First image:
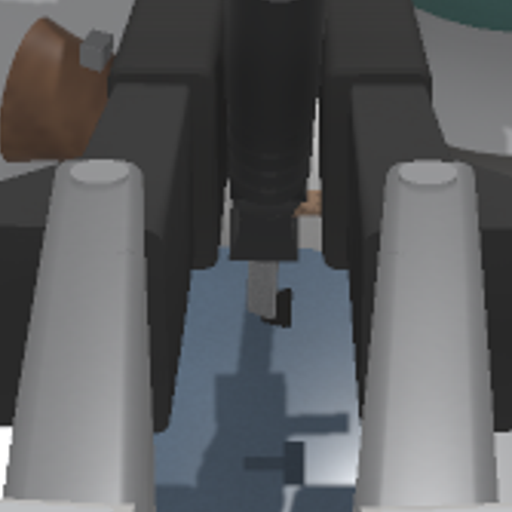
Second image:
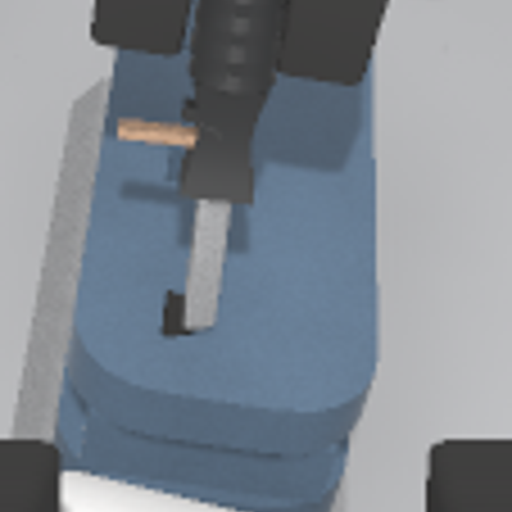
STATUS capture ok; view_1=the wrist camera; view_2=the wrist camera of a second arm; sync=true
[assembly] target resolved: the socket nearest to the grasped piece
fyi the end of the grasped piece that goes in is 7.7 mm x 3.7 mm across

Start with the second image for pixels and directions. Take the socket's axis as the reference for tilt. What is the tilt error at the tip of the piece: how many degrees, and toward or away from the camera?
17° toward the camera
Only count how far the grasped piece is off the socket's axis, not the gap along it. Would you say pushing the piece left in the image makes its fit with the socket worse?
No
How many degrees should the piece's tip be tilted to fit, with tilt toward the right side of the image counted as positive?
-4°
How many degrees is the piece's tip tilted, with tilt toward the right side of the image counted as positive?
4°
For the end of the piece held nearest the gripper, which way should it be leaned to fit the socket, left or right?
right
